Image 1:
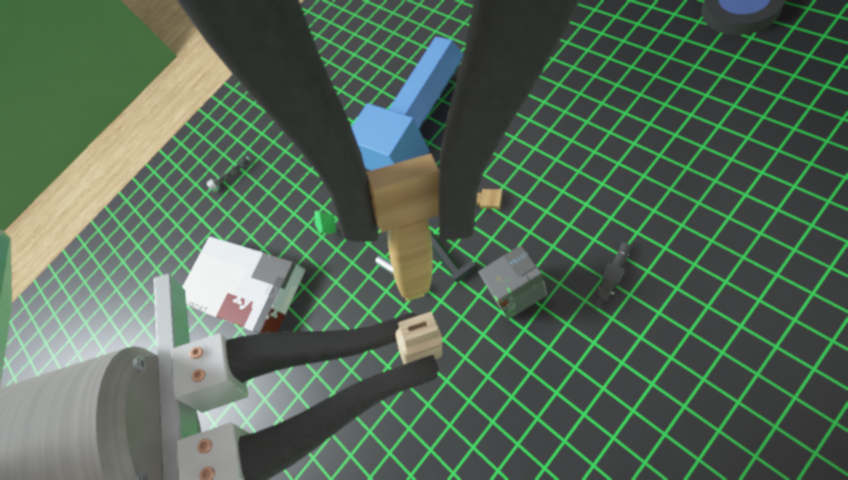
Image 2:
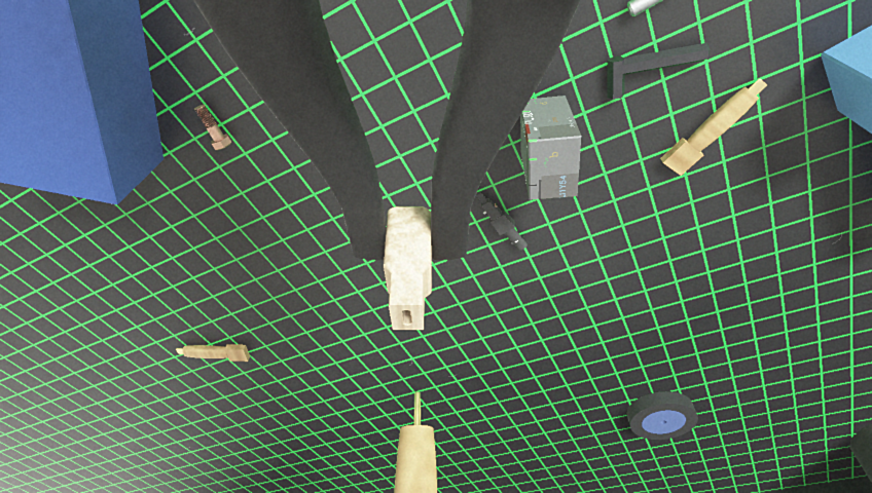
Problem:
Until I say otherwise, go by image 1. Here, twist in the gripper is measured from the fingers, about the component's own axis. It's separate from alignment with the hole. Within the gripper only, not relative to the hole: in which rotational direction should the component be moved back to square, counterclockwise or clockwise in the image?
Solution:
Clockwise
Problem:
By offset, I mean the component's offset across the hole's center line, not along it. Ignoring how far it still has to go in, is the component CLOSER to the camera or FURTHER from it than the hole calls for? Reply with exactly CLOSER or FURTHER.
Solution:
FURTHER
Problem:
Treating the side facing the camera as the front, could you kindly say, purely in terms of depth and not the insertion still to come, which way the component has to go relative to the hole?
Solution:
Toward the front
